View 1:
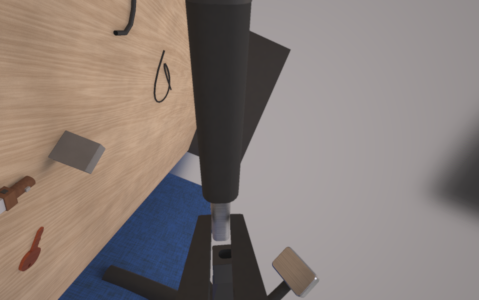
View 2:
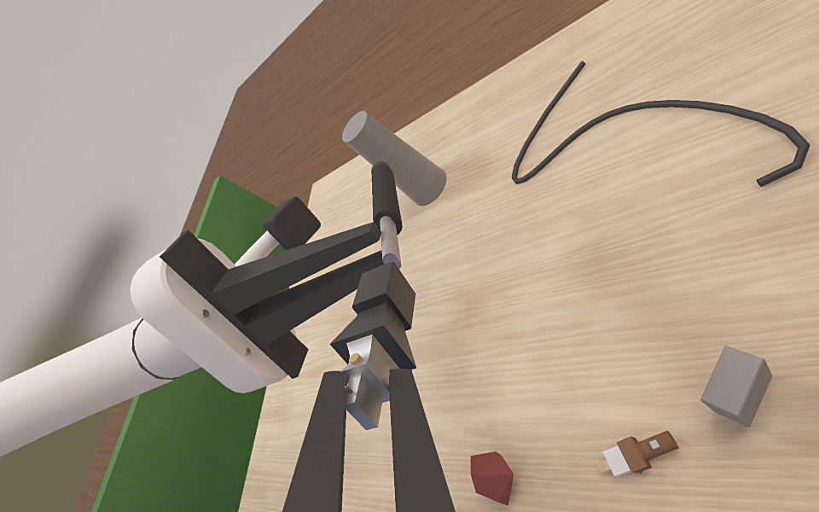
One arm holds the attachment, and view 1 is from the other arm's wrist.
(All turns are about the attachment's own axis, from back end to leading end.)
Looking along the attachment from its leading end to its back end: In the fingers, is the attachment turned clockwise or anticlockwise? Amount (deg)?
32° clockwise
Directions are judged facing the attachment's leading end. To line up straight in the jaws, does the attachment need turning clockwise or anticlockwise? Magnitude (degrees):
32° anticlockwise
